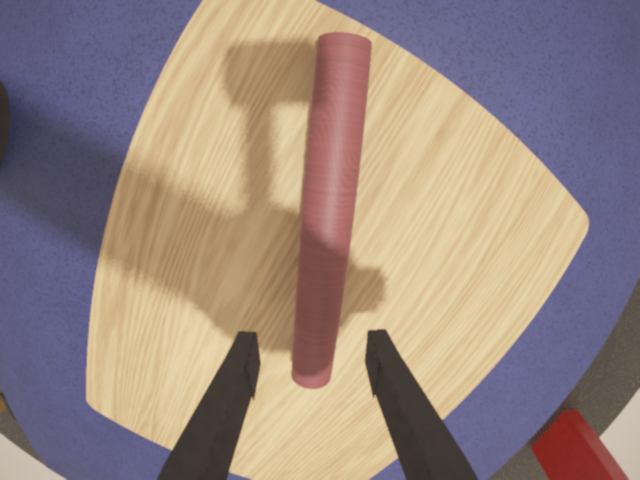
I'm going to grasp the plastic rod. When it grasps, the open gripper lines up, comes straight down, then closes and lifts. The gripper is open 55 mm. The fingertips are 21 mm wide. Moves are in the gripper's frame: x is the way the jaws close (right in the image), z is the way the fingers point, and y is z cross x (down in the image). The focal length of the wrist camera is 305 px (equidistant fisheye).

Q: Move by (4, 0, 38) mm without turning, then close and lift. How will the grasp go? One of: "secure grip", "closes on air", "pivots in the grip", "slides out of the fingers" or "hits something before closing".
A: secure grip

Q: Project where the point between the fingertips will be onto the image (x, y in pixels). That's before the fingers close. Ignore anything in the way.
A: (318, 310)

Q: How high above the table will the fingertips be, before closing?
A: 10 mm
